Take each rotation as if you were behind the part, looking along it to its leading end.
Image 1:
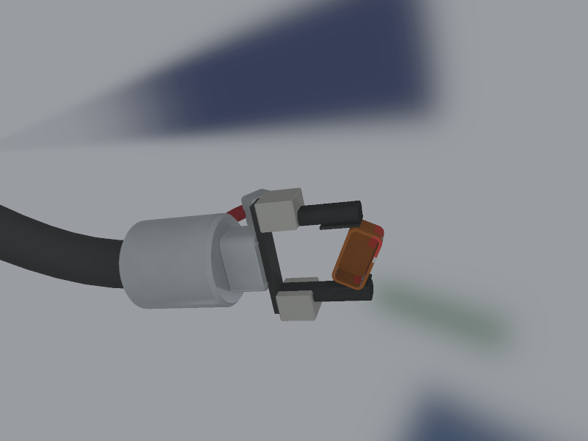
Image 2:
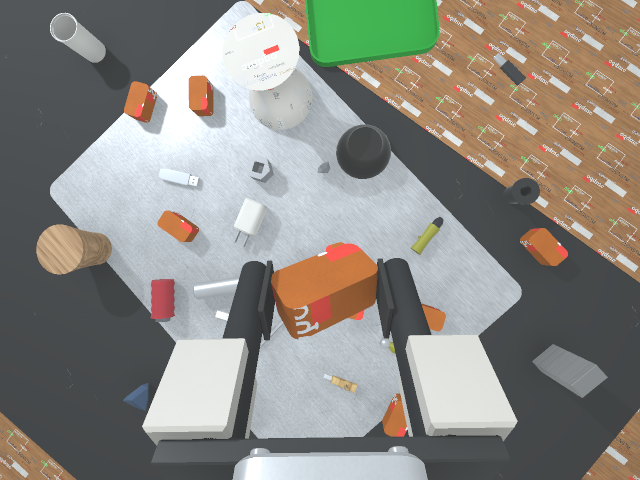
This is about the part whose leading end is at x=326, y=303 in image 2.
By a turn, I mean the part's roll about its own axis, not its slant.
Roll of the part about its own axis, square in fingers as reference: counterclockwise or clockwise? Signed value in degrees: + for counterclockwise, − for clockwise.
28
